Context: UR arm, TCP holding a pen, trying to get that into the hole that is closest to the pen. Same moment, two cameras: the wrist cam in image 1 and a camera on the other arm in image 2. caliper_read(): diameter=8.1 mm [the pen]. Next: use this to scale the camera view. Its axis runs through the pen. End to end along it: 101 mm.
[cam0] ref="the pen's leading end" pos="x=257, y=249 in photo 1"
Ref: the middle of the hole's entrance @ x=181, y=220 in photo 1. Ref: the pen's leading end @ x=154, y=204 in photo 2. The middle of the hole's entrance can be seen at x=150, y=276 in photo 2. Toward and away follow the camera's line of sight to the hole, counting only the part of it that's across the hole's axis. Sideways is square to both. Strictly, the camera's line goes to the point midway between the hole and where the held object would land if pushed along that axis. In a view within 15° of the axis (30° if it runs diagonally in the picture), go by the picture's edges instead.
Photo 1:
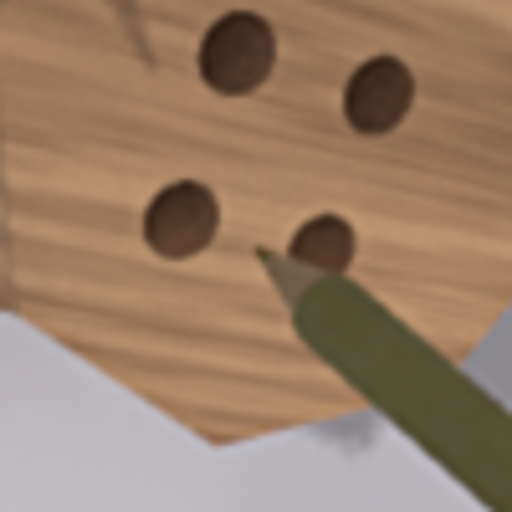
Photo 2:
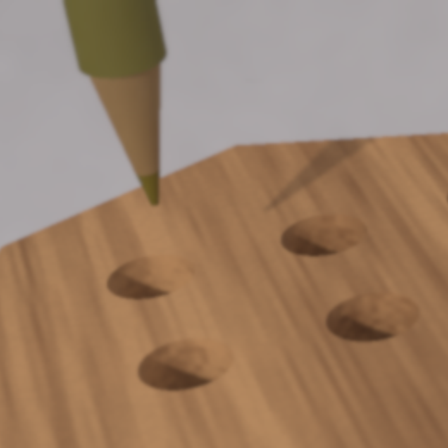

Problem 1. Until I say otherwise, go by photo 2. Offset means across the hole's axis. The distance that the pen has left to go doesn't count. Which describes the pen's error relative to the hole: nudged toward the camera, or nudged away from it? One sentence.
It's nudged toward the camera.
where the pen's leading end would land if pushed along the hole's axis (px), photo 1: x=214, y=212
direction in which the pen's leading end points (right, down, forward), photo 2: [0.10, 0.79, 0.61]
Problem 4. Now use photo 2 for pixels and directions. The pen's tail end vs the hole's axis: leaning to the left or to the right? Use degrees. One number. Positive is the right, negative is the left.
0
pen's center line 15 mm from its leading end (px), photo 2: x=121, y=54
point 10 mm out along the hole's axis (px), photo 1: x=227, y=261
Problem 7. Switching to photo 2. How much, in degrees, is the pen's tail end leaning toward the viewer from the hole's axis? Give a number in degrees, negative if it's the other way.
0
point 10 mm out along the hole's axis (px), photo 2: x=130, y=186
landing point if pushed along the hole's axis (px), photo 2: x=173, y=288
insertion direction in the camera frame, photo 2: [0.10, 0.79, 0.61]
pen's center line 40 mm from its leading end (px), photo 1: x=469, y=434
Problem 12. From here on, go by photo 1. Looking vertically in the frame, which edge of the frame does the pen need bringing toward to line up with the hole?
The bottom edge
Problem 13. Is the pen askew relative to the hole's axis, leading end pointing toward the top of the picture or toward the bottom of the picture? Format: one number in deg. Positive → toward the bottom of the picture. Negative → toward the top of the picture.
0
